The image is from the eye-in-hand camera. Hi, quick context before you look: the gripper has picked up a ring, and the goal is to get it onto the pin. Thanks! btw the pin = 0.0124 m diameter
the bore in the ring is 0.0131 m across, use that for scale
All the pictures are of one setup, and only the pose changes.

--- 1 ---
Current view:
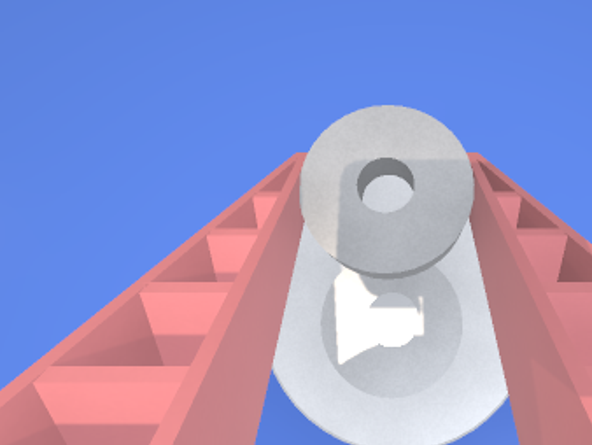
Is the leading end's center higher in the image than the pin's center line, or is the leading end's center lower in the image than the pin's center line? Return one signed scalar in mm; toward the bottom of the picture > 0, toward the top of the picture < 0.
-29
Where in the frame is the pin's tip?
(392, 319)
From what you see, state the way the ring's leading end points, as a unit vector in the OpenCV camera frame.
[0.05, 0.30, 0.95]

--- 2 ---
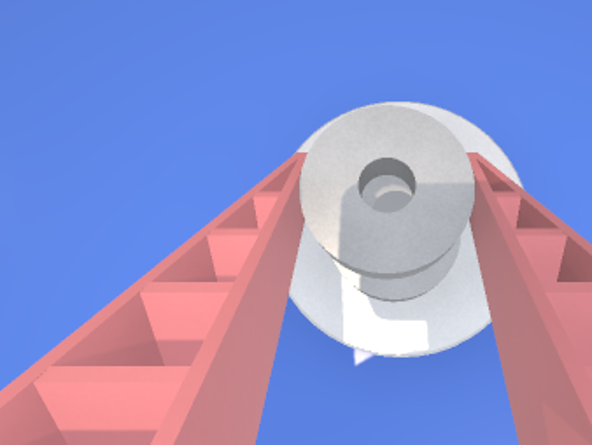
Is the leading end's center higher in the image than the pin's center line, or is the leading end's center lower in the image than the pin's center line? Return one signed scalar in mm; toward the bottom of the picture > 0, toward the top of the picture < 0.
-3
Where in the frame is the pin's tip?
(395, 214)
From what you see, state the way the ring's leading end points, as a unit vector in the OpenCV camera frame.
[0.00, 0.30, 0.95]

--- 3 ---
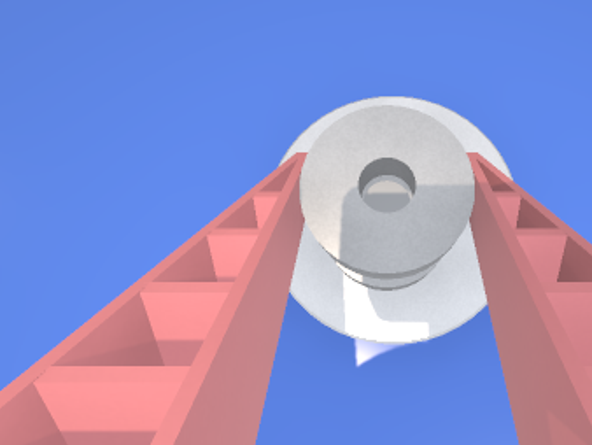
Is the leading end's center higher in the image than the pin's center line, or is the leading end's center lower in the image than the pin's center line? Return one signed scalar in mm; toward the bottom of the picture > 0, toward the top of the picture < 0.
0
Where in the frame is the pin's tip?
(386, 203)
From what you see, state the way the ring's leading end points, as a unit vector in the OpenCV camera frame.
[0.00, 0.30, 0.95]

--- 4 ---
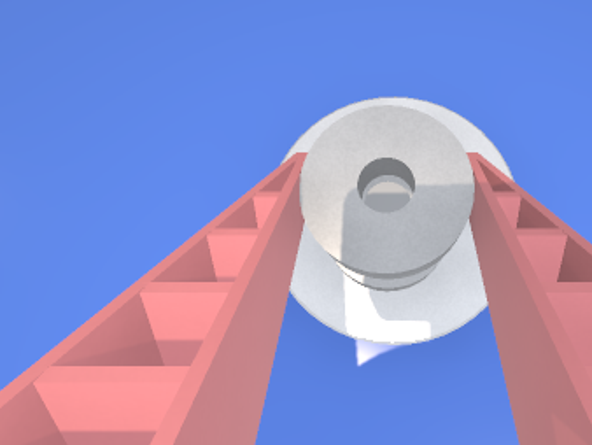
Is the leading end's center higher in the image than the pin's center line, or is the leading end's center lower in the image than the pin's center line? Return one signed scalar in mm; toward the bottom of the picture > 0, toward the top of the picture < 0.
0
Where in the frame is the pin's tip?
(387, 204)
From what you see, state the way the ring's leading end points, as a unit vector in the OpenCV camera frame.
[0.03, 0.30, 0.95]

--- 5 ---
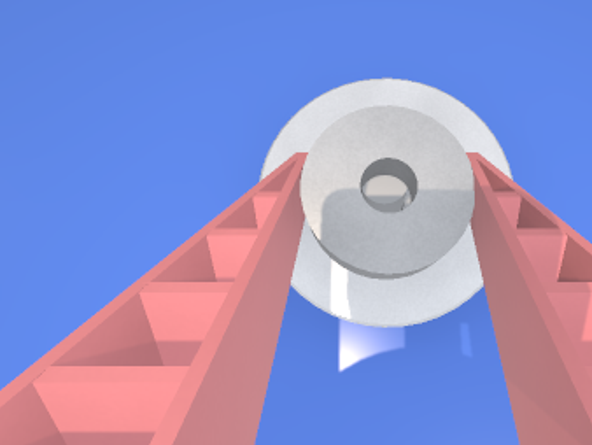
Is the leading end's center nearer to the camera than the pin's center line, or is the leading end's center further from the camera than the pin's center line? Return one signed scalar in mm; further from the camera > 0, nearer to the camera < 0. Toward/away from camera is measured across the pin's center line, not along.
-5
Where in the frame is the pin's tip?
(384, 180)
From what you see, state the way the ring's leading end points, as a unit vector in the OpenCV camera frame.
[-0.07, 0.29, 0.95]

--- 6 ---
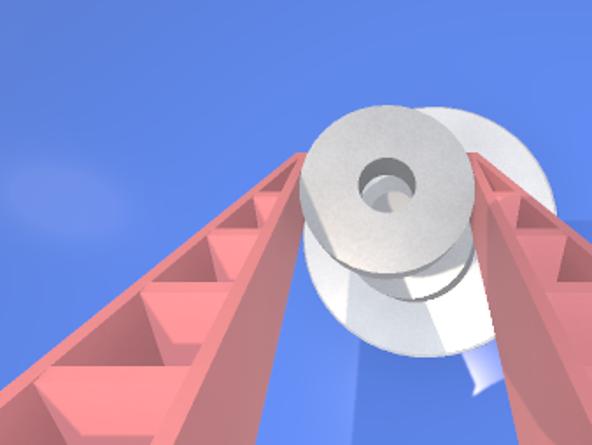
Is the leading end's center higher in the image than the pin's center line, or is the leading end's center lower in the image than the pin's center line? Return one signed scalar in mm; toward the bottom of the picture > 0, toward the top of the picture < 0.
-2
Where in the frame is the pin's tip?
(392, 213)
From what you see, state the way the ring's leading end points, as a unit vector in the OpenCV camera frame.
[0.00, 0.30, 0.95]

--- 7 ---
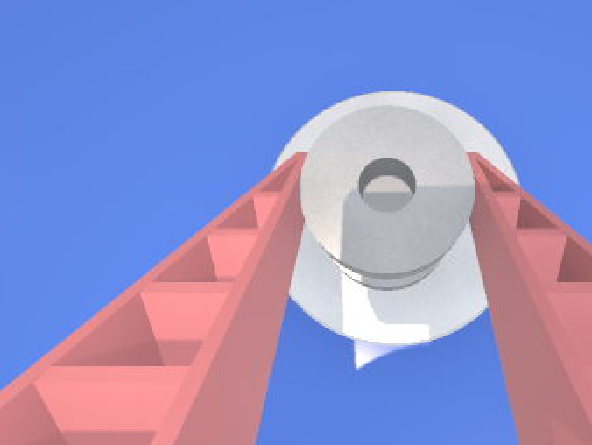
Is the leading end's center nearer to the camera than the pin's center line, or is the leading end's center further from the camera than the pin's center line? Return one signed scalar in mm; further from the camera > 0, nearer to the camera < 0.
0
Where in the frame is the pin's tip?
(387, 199)
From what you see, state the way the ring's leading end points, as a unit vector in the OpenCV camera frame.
[0.00, 0.30, 0.95]

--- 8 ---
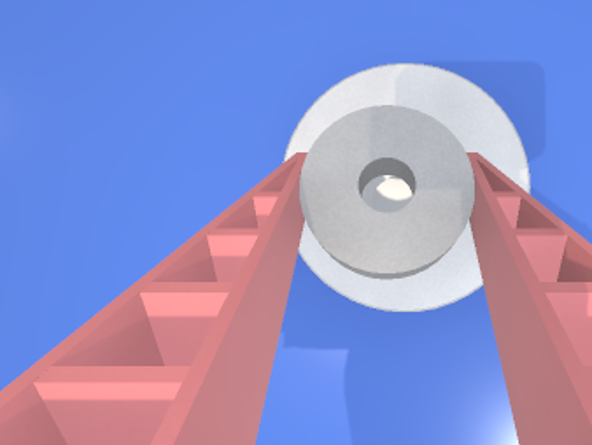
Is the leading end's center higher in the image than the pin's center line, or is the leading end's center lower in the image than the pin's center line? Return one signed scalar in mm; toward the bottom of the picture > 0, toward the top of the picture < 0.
0
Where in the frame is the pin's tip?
(395, 201)
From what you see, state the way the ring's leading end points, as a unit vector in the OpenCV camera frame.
[0.00, 0.30, 0.95]
